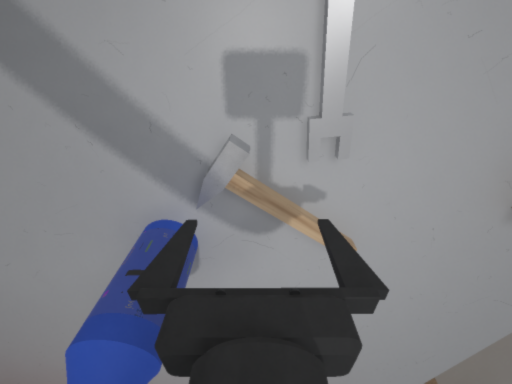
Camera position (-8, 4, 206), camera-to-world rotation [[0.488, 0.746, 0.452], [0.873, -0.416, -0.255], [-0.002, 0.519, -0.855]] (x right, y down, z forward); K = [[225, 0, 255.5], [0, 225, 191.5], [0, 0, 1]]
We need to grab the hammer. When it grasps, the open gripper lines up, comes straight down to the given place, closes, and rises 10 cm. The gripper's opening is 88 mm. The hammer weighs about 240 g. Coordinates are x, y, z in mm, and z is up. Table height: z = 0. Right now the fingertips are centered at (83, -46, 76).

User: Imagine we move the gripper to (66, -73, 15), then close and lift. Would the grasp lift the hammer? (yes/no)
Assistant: yes
